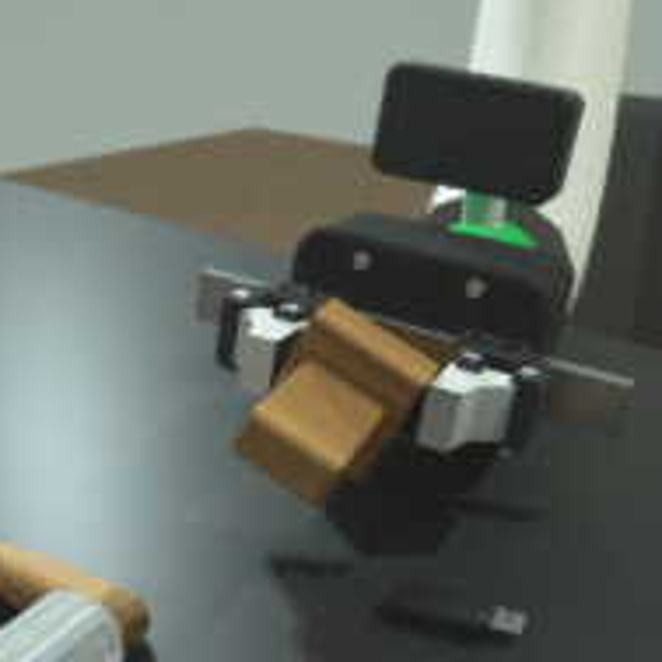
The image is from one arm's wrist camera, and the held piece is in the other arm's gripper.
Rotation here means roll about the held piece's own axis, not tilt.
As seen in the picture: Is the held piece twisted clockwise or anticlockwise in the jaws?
clockwise
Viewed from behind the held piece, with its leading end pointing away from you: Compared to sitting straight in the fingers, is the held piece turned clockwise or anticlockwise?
anticlockwise
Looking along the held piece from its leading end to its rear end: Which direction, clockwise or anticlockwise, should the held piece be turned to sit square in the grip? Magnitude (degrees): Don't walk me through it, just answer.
20° anticlockwise
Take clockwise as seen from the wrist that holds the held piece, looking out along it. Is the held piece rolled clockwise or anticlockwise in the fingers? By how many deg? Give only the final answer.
20° anticlockwise
